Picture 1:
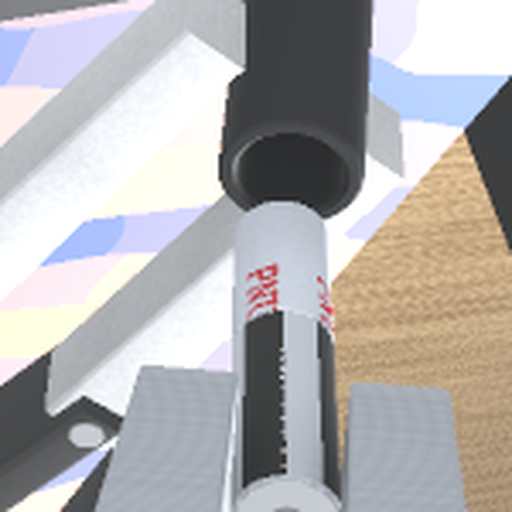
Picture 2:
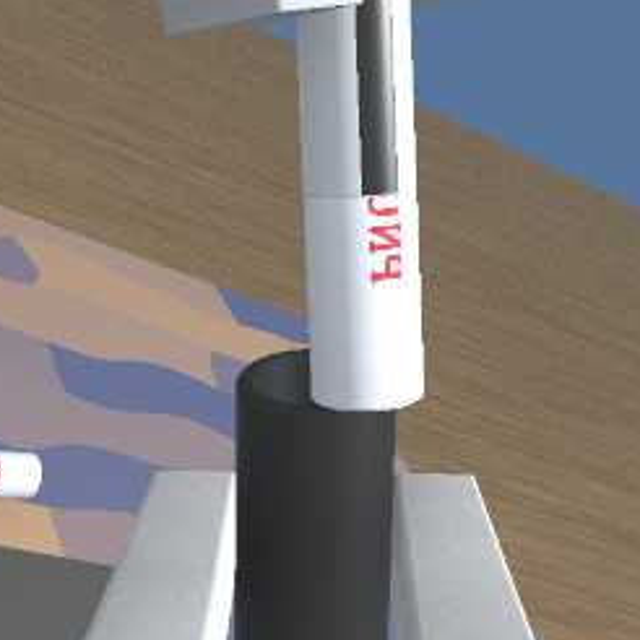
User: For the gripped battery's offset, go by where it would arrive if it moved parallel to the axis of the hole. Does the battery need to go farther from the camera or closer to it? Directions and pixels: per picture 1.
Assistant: Closer to the camera, by 8.5 mm.
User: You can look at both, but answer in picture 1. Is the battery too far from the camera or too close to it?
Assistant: Too far from the camera, by 8.5 mm.
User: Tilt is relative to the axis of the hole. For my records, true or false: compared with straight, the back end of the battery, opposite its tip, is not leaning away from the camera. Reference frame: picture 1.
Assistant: True
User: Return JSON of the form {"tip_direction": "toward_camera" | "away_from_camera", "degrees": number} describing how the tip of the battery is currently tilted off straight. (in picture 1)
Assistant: {"tip_direction": "away_from_camera", "degrees": 11}
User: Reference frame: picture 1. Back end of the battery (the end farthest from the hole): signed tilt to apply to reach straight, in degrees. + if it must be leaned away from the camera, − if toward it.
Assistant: 11°
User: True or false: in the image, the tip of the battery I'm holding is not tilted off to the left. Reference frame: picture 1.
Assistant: False
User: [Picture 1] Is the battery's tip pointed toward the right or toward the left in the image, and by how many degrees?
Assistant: Toward the left, 4°
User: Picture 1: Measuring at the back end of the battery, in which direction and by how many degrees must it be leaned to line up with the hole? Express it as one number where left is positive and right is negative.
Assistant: +4°
